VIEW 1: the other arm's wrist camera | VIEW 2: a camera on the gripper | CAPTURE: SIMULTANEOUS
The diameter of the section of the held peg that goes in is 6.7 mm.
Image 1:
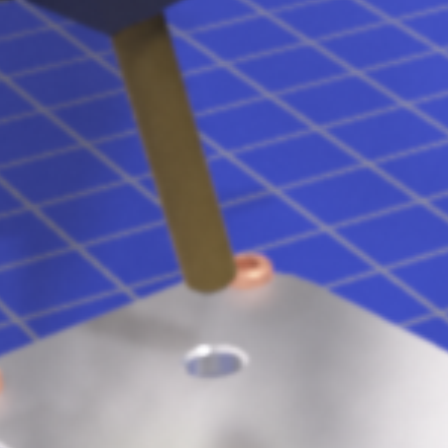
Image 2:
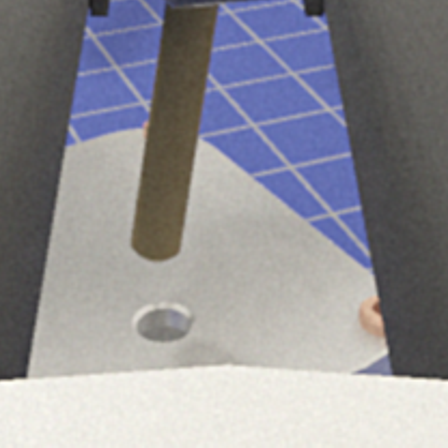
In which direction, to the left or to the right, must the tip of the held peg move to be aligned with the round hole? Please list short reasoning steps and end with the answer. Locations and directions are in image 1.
Tip at (213, 283), round hole at (214, 361)
Gap along the axis ≈ 10.7 mm
Pushed straight in, it lands at (223, 361)
Its miss has a component of 9.2 px to the right
Scale that way ≈ 8.12 px/mm
Offset = 9.2 / 8.12 = 1.1 mm
=> left

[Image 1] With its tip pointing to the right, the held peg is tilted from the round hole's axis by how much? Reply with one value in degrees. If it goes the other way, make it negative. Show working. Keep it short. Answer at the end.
Tip at (213, 283)
30 mm back along its center line: (146, 58)
If it were straight, that would be at (183, 46)
The difference has a component of 37.5 px to the left
At about 8.84 px/mm, that's 37.5 / 8.84 = 4.2 mm
Its back end leans asin(4.2 / 30) = 8° that way, so its tip points to the right
=> 8

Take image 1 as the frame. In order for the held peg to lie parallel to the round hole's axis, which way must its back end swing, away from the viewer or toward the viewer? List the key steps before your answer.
If it were straight, the held peg would be seen about 64° from end-on
It's seen about 60° from end-on
Its back end leans 64 - 60 = 4° toward the viewer, so its tip points away from the viewer
=> away
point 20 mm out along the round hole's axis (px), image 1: (194, 213)
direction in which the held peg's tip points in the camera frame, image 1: [0.13, 0.74, 0.66]
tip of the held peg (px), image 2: (154, 252)
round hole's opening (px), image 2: (163, 322)
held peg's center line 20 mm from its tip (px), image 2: (175, 113)
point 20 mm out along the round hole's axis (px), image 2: (162, 190)
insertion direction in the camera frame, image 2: [0.00, 0.95, 0.32]
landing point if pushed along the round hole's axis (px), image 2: (155, 321)

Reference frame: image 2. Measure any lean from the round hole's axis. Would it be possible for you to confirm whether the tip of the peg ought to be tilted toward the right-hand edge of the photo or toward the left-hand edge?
It ought to be tilted toward the right-hand edge.

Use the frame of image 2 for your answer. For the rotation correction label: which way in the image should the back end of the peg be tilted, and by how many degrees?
Left, 8°
